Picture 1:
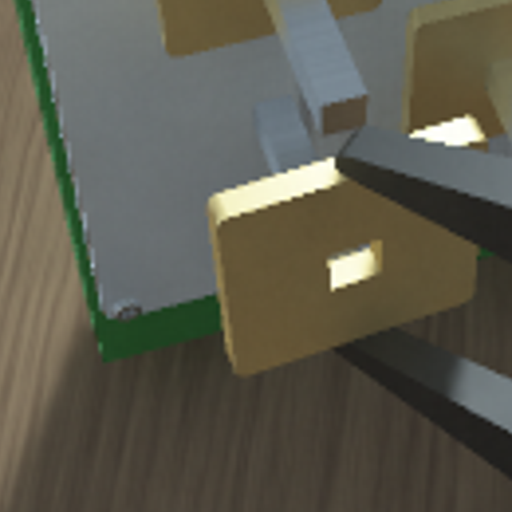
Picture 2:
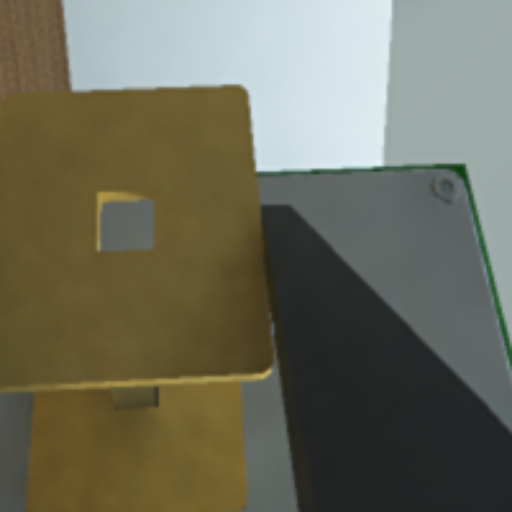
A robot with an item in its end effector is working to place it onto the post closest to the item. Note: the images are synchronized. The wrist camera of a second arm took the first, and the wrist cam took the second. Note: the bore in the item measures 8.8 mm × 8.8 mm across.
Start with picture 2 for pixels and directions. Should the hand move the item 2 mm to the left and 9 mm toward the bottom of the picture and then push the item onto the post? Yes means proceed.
No. Swing the item's back end 3 degrees toward the top of the picture, pivoting on its leading end. Then make that move, and slide it straight on.
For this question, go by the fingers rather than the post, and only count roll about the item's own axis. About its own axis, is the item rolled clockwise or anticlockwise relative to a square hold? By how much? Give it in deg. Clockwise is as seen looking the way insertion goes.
3 degrees anticlockwise
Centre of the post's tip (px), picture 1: (344, 115)
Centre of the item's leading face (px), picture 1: (344, 241)
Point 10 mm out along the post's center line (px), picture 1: (363, 160)
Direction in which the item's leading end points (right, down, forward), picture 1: [-0.38, -0.79, 0.48]
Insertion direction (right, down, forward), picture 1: [-0.34, -0.82, 0.46]
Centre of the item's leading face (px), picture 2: (127, 229)
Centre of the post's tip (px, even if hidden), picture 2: (123, 333)
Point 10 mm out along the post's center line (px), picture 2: (119, 317)
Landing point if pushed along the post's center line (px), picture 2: (136, 277)
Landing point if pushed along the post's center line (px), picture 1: (294, 119)
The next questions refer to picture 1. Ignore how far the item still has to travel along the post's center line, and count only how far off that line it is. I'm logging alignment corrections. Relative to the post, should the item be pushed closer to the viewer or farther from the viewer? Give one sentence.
It should be pushed farther from the viewer.
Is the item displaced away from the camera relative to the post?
No
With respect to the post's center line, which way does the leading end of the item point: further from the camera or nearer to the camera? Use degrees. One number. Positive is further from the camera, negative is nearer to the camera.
1
